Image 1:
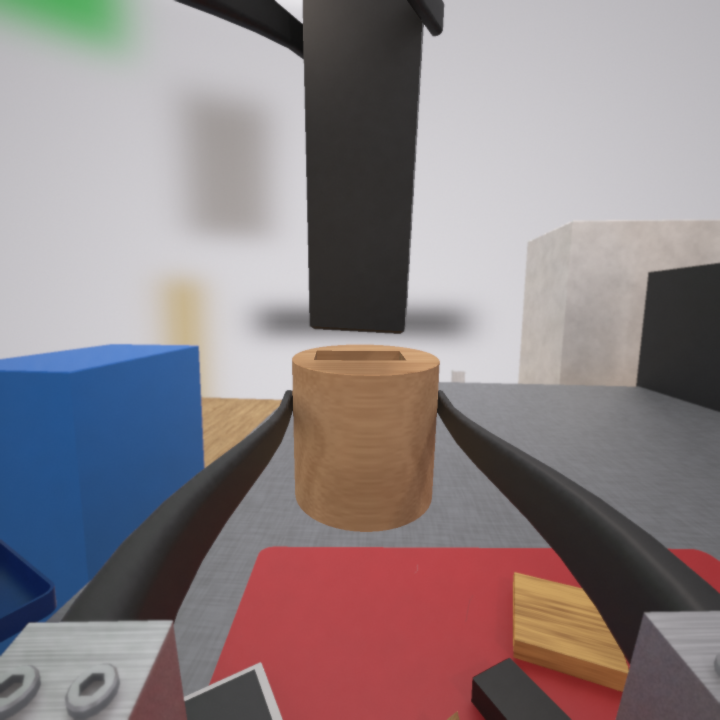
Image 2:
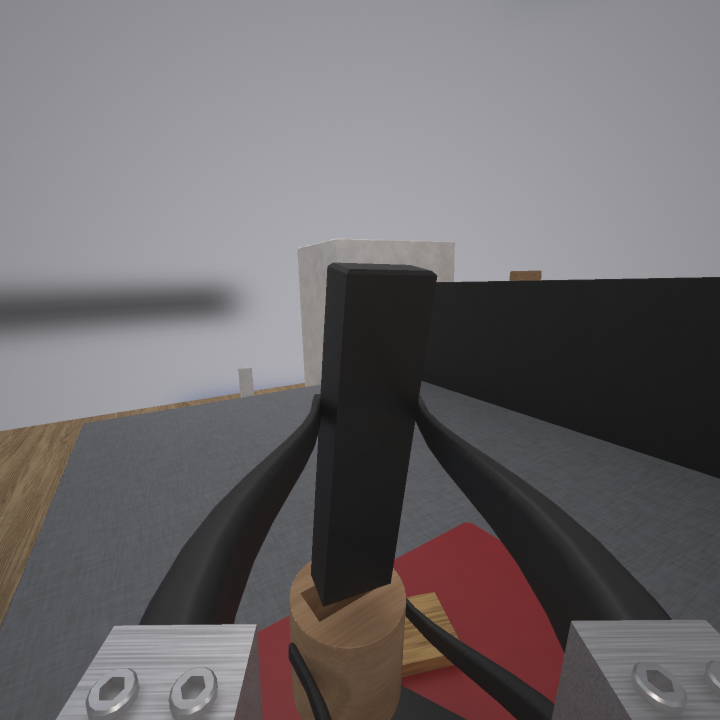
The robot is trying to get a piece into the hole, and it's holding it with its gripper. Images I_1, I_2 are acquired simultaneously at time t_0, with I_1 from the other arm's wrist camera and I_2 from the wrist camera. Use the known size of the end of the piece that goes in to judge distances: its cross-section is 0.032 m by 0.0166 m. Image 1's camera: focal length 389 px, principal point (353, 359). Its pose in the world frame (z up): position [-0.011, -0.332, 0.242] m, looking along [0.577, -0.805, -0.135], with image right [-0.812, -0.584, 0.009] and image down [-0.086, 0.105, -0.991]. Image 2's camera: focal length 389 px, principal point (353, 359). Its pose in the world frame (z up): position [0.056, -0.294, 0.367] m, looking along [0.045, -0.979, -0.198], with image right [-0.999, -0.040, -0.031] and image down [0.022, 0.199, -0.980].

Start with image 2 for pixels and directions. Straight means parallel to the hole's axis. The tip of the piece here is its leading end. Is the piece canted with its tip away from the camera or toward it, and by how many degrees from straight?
Tip away from the camera, 5°
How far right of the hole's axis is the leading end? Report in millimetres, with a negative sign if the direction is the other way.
4.5
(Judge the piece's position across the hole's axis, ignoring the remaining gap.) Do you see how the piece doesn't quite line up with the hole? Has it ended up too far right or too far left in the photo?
It's ended up too far right.
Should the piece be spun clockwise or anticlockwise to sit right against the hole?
anticlockwise
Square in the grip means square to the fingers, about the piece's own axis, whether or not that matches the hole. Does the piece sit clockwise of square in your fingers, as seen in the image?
No
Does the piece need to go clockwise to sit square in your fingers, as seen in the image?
Yes
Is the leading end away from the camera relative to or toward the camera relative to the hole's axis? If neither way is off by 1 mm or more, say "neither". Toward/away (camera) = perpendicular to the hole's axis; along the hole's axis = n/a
Toward
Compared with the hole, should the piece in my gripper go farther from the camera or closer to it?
It should go farther from the camera.
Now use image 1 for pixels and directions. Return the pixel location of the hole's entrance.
(359, 355)
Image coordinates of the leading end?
(359, 326)
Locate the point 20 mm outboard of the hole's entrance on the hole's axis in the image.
(359, 302)
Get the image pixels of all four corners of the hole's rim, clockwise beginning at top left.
(316, 350), (399, 351), (406, 360), (313, 360)
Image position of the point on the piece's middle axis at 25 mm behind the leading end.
(361, 253)
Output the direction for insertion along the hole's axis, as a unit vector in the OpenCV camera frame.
[-0.01, 0.98, 0.21]
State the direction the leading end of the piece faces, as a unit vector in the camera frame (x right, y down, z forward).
[-0.01, 0.95, 0.32]
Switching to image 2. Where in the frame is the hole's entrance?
(340, 589)
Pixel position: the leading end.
(350, 581)
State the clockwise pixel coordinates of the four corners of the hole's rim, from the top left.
(300, 593), (358, 562), (380, 586), (319, 622)
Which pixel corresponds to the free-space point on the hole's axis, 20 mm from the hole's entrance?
(340, 554)
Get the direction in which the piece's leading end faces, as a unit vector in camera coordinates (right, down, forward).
[-0.08, 0.94, 0.34]
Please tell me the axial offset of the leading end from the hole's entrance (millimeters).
12.0 mm
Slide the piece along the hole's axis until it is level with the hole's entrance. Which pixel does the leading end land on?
(350, 602)
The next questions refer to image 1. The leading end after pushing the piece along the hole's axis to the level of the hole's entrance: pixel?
(359, 360)
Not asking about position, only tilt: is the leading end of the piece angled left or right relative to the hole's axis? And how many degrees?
0°
